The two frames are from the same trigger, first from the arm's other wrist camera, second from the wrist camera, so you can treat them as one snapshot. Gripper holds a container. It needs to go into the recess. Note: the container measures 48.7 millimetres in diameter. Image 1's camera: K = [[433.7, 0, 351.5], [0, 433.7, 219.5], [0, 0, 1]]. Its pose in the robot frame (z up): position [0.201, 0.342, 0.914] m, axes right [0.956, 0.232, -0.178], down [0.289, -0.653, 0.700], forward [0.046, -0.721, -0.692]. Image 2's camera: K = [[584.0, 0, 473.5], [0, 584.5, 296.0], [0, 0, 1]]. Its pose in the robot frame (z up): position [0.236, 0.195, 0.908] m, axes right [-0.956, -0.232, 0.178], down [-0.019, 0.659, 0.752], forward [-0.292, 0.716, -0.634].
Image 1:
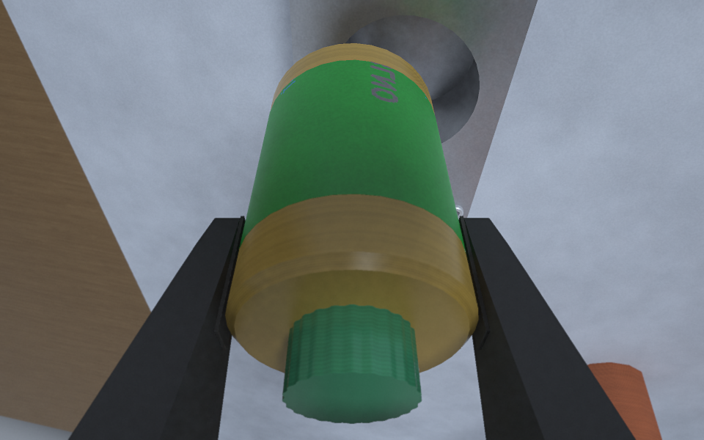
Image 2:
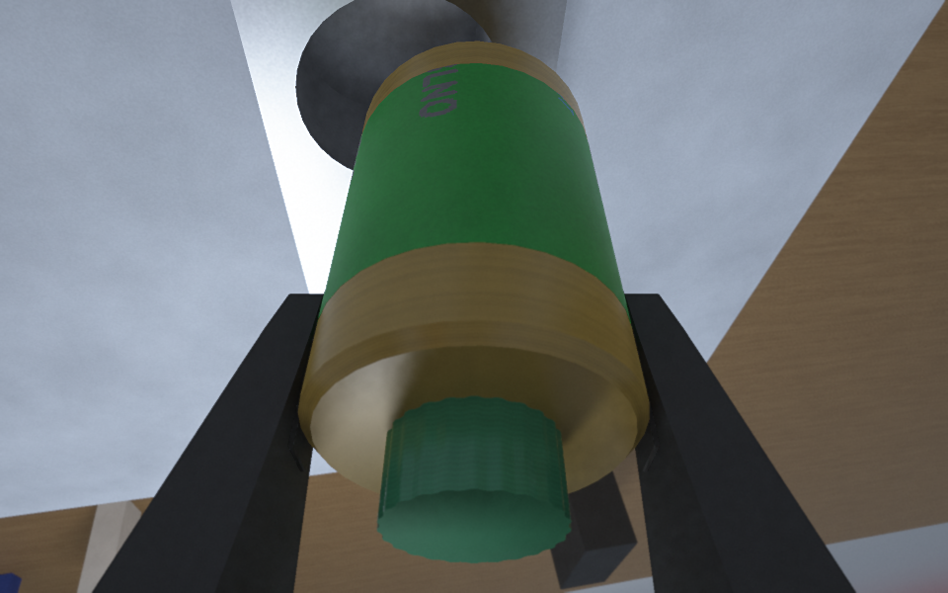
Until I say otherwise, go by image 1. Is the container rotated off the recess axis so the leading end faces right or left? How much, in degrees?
11° left
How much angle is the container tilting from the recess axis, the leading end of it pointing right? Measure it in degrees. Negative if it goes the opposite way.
-11
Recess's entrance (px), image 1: [403, 91]
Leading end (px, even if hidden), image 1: [352, 117]
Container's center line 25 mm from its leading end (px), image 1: [352, 171]
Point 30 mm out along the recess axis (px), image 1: [393, 142]
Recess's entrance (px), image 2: [402, 97]
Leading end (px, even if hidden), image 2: [473, 145]
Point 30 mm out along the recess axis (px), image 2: [417, 174]
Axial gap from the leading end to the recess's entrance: 21 mm
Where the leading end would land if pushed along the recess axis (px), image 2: [459, 96]
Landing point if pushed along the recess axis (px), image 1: [362, 84]
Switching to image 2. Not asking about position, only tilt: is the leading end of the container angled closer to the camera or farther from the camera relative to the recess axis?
Farther
